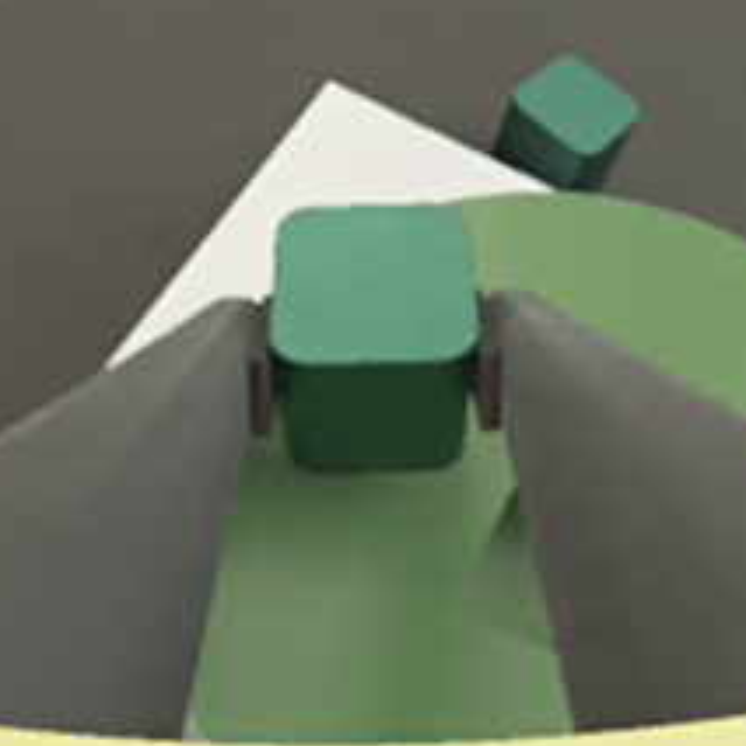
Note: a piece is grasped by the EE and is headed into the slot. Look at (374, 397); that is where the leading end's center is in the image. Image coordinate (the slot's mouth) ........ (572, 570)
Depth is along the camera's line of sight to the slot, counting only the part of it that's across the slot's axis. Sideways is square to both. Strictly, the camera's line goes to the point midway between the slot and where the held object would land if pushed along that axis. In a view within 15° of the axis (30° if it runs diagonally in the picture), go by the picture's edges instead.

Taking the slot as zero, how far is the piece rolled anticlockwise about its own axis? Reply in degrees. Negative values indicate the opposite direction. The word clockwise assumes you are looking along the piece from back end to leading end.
27

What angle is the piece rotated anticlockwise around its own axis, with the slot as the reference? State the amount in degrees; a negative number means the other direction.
27

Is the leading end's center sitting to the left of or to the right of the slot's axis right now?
Left

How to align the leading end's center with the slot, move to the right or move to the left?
Right

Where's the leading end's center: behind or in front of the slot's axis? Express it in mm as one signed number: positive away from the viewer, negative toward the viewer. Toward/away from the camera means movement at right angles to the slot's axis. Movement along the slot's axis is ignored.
5

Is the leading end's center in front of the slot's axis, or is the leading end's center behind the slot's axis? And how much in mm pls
5 mm behind
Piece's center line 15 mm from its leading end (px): (373, 331)
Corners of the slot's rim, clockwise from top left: (525, 461), (680, 533), (621, 683), (453, 606)
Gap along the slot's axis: 4 mm
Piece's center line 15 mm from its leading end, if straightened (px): (399, 336)
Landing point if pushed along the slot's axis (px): (369, 410)
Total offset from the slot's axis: 33 mm
